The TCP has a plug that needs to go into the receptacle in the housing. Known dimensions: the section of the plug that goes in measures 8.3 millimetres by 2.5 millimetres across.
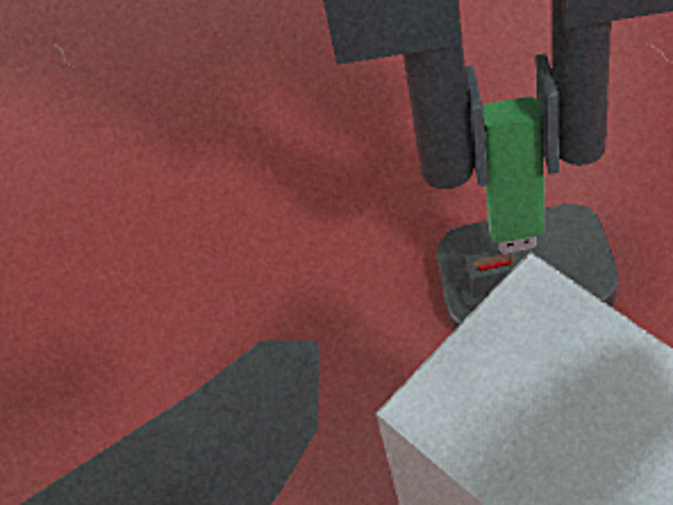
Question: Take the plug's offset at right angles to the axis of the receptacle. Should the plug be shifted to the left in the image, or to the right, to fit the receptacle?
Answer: It should be shifted to the left.
